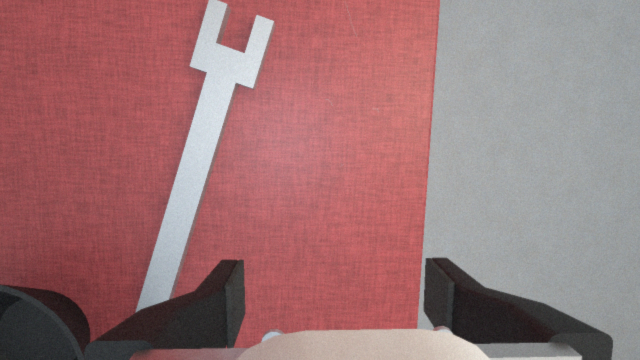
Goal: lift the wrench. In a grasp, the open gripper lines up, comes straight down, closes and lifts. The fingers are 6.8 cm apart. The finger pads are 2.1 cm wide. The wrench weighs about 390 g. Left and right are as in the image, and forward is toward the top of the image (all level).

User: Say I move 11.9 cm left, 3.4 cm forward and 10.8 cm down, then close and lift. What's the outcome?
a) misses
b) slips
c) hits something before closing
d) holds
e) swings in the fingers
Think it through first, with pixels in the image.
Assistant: Open fingertips: (87, 168) and (193, 167)
Their height above the table: 0.6 cm
Way in: a finger hits the wrench at (193, 184).
Answer: c

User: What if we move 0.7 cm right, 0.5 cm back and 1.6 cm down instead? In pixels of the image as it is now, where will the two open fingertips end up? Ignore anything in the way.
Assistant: (267, 281) and (426, 279)

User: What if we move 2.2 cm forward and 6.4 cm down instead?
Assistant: (264, 198) and (389, 197)
